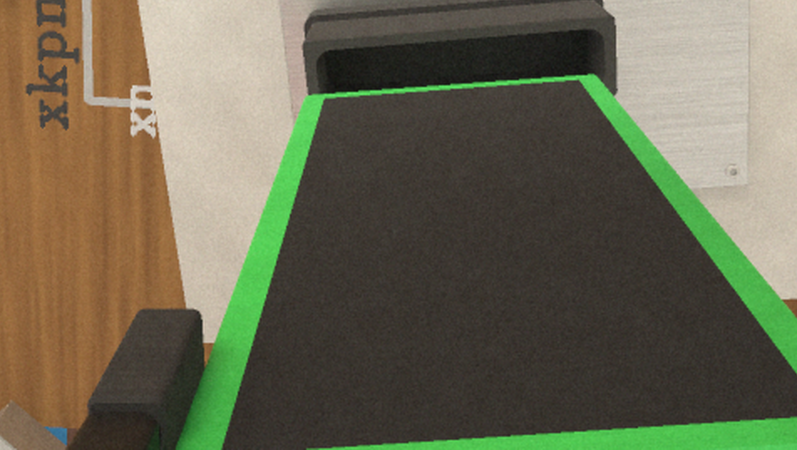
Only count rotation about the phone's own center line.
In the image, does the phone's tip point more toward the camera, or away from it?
away
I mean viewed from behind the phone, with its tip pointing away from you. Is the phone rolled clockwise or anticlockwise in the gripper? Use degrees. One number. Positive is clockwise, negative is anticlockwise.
-4.3
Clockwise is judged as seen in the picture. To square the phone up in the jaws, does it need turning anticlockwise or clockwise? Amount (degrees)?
4.3° clockwise
